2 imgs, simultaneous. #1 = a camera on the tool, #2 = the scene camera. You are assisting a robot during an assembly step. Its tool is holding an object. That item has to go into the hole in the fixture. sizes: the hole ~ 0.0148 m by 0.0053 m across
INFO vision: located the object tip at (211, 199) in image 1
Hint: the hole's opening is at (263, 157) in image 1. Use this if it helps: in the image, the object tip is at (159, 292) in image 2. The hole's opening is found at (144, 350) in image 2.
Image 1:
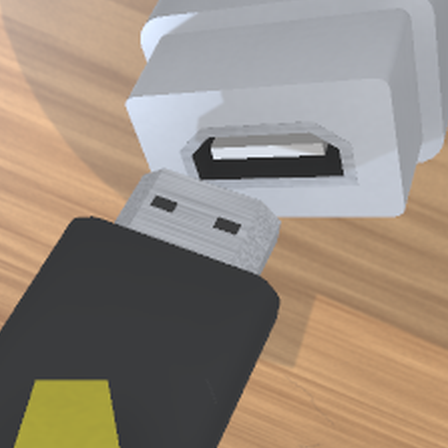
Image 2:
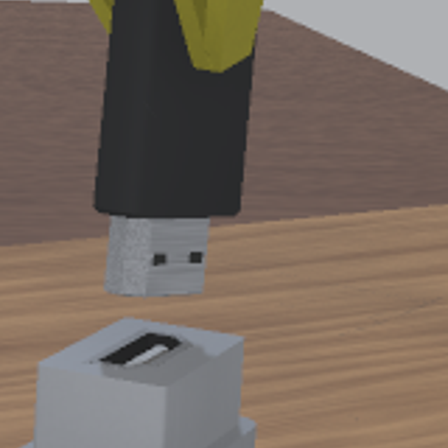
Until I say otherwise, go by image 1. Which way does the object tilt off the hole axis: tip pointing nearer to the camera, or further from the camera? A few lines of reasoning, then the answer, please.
If it were straight, the object would be seen about 47° from end-on
It's seen about 50° from end-on
Its tail end leans 50 - 47 = 3° further from the camera, so its tip points nearer to the camera
=> nearer
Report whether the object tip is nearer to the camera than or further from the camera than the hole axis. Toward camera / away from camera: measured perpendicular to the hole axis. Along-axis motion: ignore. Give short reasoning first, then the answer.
Image 1: tip at (211, 199), hole at (263, 157)
Image 2: tip at (159, 292), hole at (144, 350)
Let g be the gap along the axis, d the offset away from image 1's camera, and s the offset to the right in image 1
s ≈ -3.1 mm
In image 1 it looks 5.2 mm out along the axis: 0.68 g + 0.73 d + 0.02 s = 5.2
In image 2 it looks 6.5 mm out along the axis: 0.97 g + 0.2 d - 0.16 s = 6.5
Solving: g = 5.8 mm, d = 1.8 mm
=> further
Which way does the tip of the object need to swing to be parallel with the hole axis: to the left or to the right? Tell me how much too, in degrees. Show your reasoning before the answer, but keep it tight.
Tip at (211, 199)
20 mm back along its center line: (121, 363)
If it were straight, that would be at (141, 365)
The difference has a component of 20.2 px to the left
At about 11.92 px/mm, that's 20.2 / 11.92 = 1.7 mm
Its tail end leans asin(1.7 / 20) = 5° that way, so its tip points to the right
=> 5° left
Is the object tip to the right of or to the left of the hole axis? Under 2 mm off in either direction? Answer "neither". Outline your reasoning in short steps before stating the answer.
Tip at (211, 199), hole at (263, 157)
Gap along the axis ≈ 5.8 mm
Pushed straight in, it lands at (228, 158)
Its miss has a component of 31.8 px to the left
Scale that way ≈ 10.31 px/mm
Offset = 31.8 / 10.31 = 3.1 mm
=> left
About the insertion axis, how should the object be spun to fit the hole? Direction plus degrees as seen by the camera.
CCW 21°
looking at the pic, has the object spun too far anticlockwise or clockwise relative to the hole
clockwise
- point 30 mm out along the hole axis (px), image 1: (164, 410)
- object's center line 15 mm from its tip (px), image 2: (172, 161)
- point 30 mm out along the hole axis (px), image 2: (160, 86)
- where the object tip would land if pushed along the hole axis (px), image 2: (156, 343)
